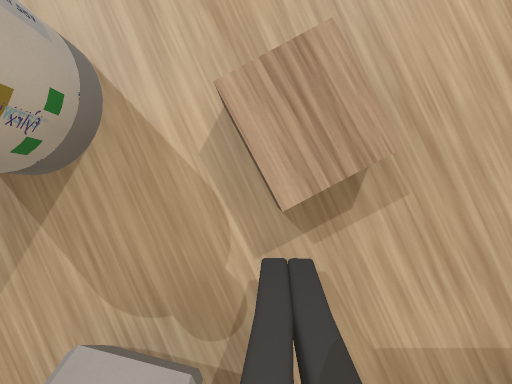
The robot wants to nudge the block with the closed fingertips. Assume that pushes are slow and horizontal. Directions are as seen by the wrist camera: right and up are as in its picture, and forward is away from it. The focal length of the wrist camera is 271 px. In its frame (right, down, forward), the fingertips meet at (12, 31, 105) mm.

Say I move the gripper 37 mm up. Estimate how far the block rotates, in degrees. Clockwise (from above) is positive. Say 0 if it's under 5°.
8
